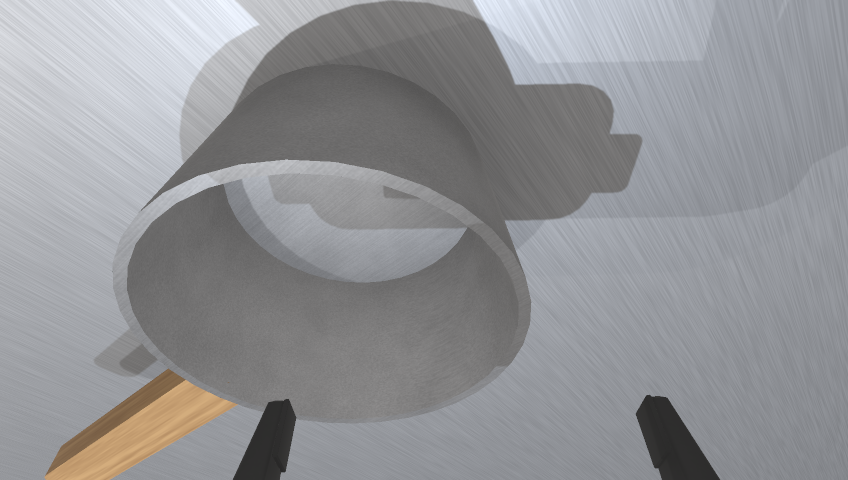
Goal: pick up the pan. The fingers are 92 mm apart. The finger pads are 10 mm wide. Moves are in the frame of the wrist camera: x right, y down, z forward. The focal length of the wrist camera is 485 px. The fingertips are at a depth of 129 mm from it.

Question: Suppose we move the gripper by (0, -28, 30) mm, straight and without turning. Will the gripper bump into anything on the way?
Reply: No

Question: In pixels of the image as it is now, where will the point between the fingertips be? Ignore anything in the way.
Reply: (457, 289)
